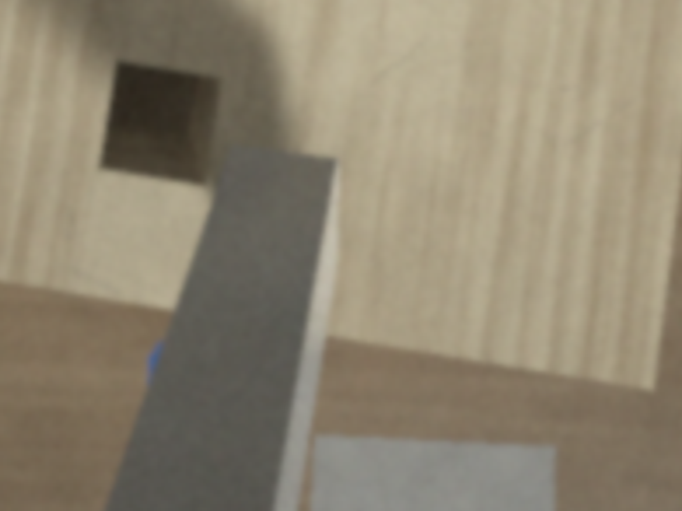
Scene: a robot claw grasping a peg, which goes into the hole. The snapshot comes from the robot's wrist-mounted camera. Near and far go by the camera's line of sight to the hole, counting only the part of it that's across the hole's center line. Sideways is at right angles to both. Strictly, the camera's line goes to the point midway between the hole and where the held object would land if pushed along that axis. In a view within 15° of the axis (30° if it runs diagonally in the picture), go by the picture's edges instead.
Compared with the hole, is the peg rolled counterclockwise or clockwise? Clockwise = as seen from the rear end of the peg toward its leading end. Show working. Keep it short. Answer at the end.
Across its leading end, its midline runs from [240, 188] to [332, 200]
Matched to the hole, that would run from [240, 182] to [331, 207]
So it's rolled about 10° counterclockwise
=> Counterclockwise
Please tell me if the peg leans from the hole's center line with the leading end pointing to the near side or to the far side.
Near side
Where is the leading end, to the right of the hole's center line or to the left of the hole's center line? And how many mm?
9.5 mm right
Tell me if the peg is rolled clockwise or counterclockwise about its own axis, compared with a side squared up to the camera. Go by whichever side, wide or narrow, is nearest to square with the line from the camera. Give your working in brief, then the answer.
Across its leading end, its midline runs from [240, 188] to [332, 200]
Square to the camera, that would run from [241, 180] to [330, 209]
So it's rolled about 12° counterclockwise
=> Counterclockwise
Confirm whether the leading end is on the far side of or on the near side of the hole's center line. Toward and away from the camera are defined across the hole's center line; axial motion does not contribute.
Far side
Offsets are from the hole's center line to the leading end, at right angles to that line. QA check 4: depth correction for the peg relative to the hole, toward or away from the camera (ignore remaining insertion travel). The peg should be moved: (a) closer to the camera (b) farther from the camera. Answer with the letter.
a
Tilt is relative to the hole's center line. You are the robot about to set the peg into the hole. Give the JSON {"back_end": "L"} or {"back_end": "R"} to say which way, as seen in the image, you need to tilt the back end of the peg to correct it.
{"back_end": "R"}
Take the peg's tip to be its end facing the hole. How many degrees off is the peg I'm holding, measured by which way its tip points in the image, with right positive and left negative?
22°
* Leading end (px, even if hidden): [285, 194]
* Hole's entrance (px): [160, 123]
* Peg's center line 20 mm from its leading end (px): [252, 327]
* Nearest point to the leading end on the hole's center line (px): [162, 133]
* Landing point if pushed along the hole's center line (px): [279, 182]
